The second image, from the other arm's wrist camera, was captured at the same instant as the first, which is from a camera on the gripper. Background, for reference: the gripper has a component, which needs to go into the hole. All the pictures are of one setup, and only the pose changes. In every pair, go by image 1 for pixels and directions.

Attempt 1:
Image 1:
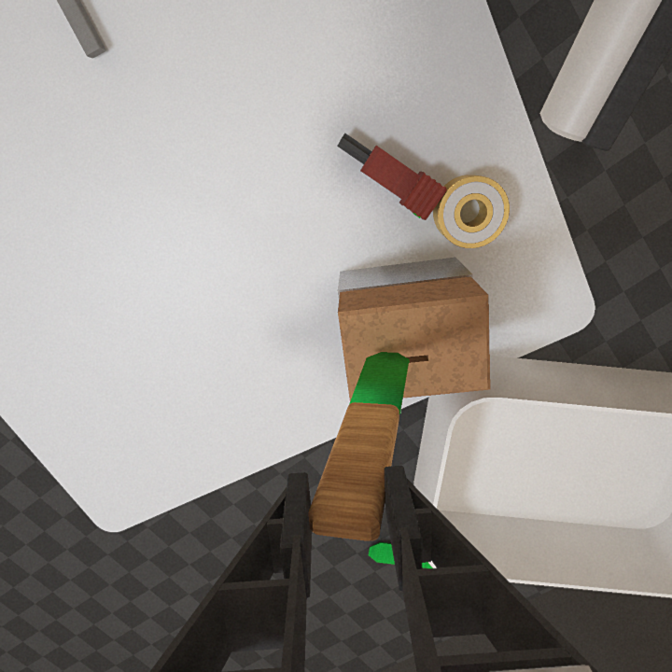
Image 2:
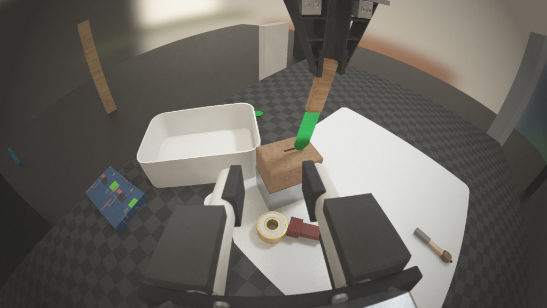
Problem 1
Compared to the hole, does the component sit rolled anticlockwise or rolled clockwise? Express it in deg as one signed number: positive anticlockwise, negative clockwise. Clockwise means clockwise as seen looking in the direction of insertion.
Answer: -5
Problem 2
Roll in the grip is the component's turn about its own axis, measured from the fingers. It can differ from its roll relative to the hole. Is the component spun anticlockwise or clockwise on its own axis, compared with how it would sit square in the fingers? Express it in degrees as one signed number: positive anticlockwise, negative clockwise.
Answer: -1
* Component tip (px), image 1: (389, 352)
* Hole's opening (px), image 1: (405, 360)
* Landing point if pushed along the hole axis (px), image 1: (389, 352)
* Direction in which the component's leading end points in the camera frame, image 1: [0.21, -0.37, 0.91]

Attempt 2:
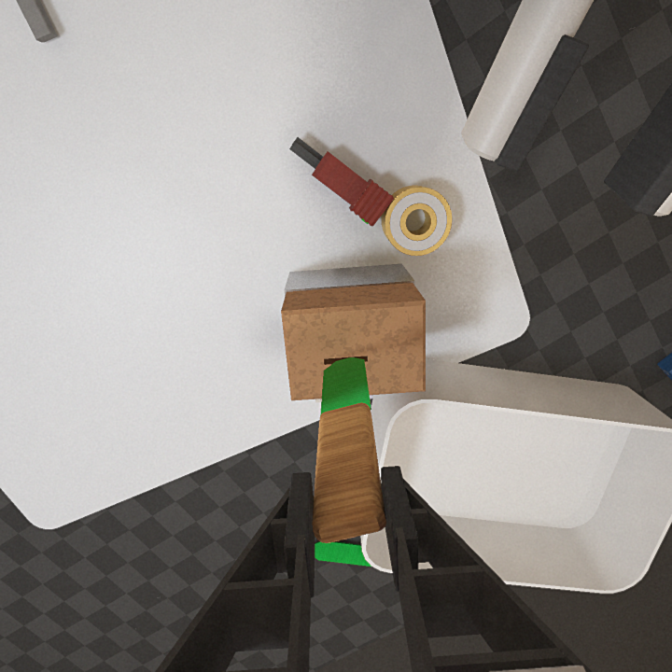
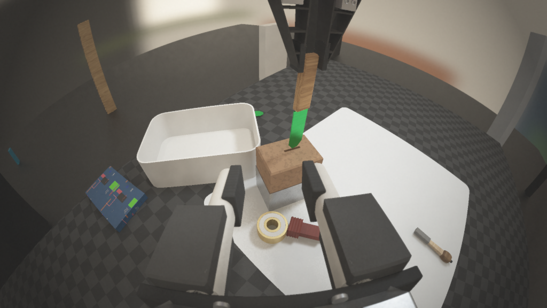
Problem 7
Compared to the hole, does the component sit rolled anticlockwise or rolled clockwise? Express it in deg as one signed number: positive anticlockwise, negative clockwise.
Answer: 12
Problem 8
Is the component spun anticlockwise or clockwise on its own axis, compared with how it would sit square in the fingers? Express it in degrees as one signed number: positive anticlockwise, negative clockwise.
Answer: 12
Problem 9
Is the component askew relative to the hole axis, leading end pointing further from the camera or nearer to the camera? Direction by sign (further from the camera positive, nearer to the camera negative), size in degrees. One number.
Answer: 1
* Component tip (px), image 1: (343, 359)
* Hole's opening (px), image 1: (345, 360)
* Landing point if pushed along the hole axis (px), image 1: (343, 355)
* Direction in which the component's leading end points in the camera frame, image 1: [0.00, -0.33, 0.94]
